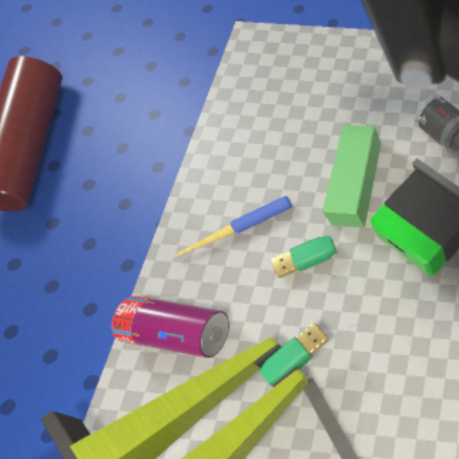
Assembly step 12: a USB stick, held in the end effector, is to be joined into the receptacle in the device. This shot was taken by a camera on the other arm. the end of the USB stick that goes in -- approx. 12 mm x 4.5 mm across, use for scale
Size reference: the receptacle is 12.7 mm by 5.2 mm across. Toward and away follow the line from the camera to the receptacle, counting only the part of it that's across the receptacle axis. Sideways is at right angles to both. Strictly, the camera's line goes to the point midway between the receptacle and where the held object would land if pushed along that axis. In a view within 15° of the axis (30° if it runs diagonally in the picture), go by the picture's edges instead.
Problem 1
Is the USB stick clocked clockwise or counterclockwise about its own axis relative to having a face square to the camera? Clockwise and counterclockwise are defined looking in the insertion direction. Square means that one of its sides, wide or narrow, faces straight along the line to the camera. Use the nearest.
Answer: Counterclockwise
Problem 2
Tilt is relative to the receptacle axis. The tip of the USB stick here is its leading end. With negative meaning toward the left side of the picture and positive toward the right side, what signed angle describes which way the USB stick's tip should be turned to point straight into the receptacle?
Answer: -7°
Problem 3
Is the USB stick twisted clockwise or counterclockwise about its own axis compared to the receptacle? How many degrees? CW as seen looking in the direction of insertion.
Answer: Unclear from this view: somewhere between 11° clockwise and 19° counterclockwise. I'd look again from closer, or from another side.
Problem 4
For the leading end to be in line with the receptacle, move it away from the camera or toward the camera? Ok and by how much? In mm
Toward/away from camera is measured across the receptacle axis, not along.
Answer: Can't tell exactly from this view: probably between 11.0 mm toward and 8.0 mm away. A closer look or another angle would help.
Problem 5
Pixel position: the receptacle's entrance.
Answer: [396, 246]
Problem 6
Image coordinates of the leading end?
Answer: [322, 330]
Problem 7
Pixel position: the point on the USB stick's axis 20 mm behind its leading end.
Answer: [291, 357]
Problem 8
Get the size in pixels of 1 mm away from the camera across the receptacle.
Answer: 0.3
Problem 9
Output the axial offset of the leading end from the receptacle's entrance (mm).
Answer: 60.1
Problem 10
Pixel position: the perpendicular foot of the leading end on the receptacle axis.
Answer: [320, 329]
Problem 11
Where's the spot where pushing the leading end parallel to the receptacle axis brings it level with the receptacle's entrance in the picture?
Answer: [397, 248]
